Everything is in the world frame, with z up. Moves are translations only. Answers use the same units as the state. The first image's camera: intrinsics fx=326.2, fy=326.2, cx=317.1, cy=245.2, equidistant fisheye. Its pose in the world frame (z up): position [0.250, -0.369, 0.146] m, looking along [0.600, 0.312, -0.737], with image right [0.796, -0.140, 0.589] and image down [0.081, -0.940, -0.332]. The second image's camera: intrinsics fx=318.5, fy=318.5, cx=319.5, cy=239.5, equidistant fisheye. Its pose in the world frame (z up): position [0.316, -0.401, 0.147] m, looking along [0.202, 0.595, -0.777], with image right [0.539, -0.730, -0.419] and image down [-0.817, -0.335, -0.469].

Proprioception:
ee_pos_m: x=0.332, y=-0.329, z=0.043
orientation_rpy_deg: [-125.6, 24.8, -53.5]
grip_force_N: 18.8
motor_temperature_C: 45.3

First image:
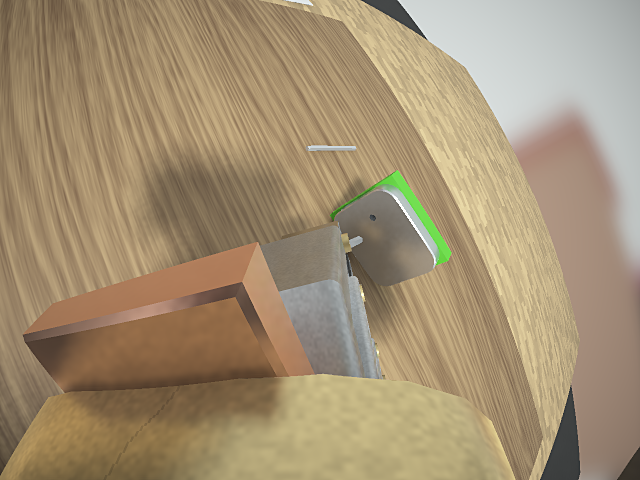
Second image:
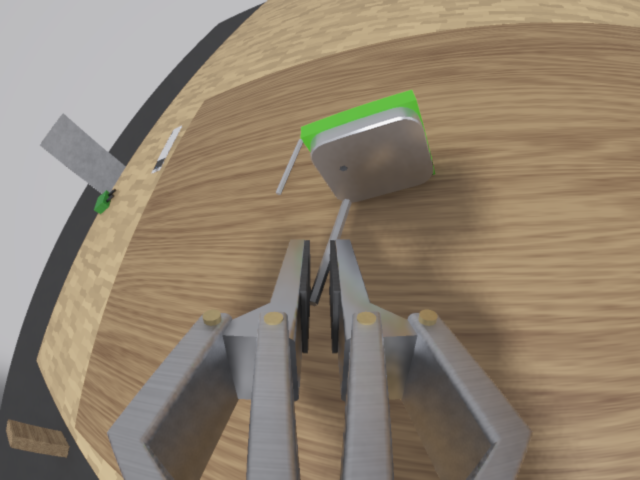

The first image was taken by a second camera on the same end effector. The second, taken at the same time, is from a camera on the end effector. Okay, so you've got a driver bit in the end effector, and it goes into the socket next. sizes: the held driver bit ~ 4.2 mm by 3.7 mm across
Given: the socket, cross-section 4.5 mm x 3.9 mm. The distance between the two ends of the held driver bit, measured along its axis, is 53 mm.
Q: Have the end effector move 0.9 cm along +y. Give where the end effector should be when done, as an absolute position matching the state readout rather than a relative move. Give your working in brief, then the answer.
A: Now at x=0.332, y=-0.329, z=0.043
Move by x=0.000, y=0.009, z=0.000
x: 0.332 + 0.000 = 0.332
y: -0.329 + 0.009 = -0.320
z: 0.043 + 0.000 = 0.043
Final answer: x=0.332, y=-0.320, z=0.043

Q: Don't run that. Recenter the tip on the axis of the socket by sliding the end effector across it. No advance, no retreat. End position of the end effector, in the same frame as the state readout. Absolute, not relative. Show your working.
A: Now at x=0.332, y=-0.329, z=0.043
Move by x=-0.001, y=0.001, z=-0.005
x: 0.332 - 0.001 = 0.331
y: -0.329 + 0.001 = -0.328
z: 0.043 - 0.005 = 0.038
Final answer: x=0.331, y=-0.328, z=0.038

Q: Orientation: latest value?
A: [-125.6, 24.8, -53.5]
